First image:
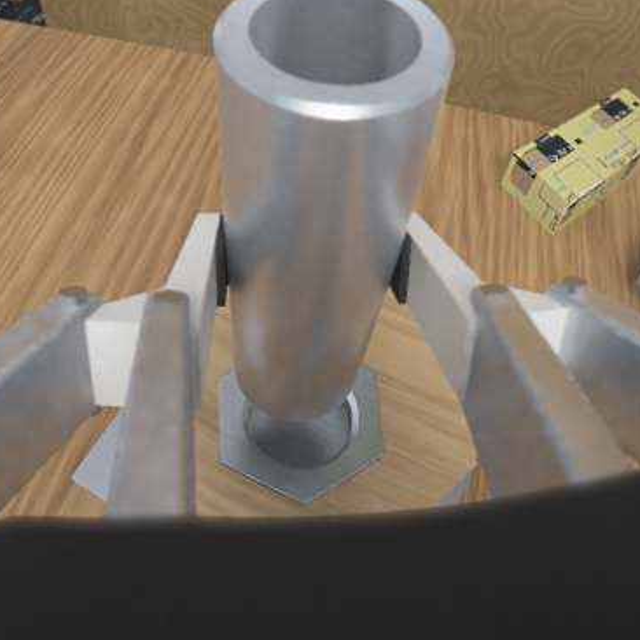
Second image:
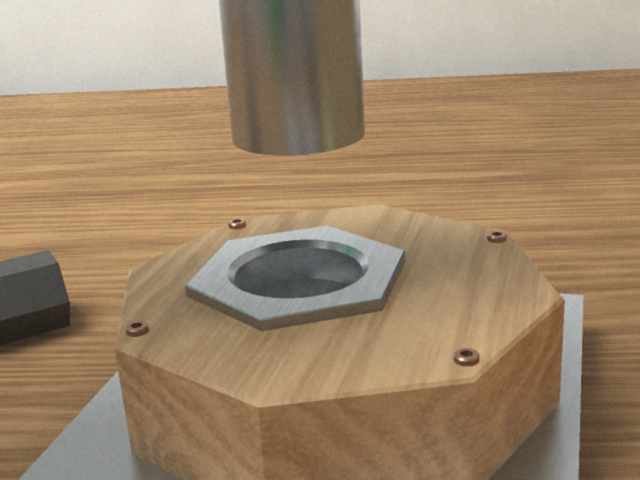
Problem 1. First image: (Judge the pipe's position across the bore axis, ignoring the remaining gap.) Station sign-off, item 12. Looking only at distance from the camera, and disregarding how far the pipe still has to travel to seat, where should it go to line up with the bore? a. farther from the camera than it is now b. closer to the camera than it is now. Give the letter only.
b
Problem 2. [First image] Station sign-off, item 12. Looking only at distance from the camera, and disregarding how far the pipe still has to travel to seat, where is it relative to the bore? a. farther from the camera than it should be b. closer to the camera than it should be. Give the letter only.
a
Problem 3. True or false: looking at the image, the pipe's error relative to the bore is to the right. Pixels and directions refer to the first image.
False
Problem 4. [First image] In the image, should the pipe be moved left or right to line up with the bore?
Right
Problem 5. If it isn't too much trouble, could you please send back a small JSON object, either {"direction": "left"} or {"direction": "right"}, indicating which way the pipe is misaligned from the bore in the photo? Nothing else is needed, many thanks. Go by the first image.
{"direction": "left"}
